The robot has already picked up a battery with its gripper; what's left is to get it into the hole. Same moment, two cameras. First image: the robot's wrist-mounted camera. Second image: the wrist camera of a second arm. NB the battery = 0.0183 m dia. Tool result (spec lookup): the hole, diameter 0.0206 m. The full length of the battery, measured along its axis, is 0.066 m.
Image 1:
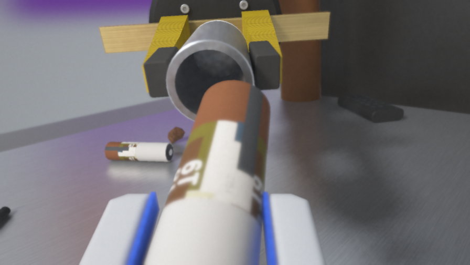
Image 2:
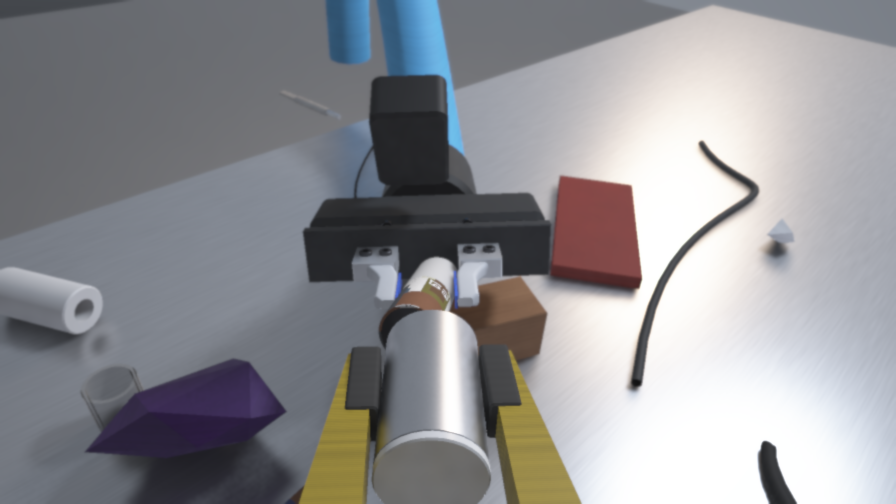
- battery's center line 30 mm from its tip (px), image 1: [215, 207]
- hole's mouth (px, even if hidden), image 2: [431, 346]
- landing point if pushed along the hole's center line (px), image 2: [406, 355]
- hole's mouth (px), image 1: [210, 85]
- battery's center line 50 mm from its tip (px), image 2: [432, 288]
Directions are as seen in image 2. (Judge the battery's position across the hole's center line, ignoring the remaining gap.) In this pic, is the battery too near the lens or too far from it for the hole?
Too far
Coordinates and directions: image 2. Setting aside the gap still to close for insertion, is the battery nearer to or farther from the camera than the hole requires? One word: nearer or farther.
farther
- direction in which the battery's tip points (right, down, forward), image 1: [0.14, -0.69, 0.71]
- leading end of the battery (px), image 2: [407, 333]
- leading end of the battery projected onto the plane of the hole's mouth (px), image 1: [235, 95]
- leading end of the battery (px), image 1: [235, 108]
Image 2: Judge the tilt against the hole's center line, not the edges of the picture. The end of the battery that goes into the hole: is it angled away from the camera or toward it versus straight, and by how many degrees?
Toward the camera, 16°
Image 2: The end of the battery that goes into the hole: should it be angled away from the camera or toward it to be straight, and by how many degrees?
Away from the camera, 16°
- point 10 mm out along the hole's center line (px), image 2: [431, 325]
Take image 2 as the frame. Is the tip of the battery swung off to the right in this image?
No.
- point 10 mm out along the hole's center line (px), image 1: [207, 97]
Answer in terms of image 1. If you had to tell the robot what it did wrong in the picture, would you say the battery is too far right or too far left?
I'd say it's too far right.
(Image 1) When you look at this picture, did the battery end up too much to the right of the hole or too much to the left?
right
